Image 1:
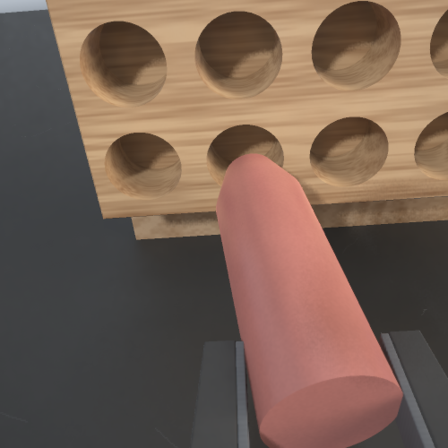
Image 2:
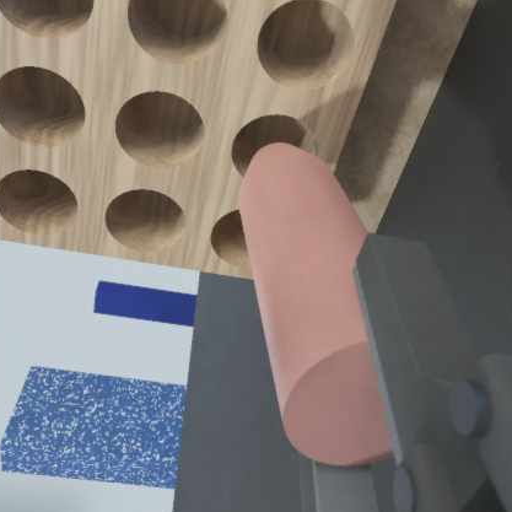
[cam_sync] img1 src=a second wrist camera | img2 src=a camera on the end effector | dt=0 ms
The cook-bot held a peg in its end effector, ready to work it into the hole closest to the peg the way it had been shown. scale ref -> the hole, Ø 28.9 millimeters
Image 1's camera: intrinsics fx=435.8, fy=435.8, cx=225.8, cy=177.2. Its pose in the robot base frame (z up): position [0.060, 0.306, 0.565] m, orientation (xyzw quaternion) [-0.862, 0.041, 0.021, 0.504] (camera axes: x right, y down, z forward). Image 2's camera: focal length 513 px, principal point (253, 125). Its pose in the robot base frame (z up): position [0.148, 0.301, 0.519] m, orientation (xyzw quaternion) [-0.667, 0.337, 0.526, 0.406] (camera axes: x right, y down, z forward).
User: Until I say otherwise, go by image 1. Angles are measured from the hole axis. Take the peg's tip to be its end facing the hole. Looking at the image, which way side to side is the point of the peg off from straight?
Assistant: Left

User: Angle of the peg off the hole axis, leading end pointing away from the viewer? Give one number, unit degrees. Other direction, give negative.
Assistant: -6

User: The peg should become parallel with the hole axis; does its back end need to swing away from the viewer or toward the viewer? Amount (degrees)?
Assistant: toward, 6 degrees
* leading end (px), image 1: (250, 175)
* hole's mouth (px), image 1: (245, 160)
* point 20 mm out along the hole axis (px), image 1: (247, 188)
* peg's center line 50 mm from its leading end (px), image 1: (286, 284)
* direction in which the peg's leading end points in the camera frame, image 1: [-0.14, -0.56, 0.82]
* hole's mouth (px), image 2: (274, 152)
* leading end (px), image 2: (277, 168)
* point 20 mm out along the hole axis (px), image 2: (277, 188)
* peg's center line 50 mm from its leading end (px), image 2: (317, 271)
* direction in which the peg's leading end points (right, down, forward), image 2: [-0.13, -0.38, 0.91]
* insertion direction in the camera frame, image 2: [-0.01, -0.48, 0.87]
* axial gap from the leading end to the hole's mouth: 12 mm
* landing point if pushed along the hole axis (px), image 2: (275, 149)
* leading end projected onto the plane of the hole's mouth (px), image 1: (248, 160)

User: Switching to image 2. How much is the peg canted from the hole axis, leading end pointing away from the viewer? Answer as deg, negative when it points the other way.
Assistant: 6

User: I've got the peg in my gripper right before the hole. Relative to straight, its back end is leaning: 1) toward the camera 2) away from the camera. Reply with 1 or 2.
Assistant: 1

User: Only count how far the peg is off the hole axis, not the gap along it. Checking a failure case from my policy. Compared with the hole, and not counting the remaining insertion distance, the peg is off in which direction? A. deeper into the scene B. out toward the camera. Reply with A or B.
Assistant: B

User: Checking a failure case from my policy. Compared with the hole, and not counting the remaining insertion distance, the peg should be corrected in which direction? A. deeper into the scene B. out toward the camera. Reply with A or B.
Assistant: A
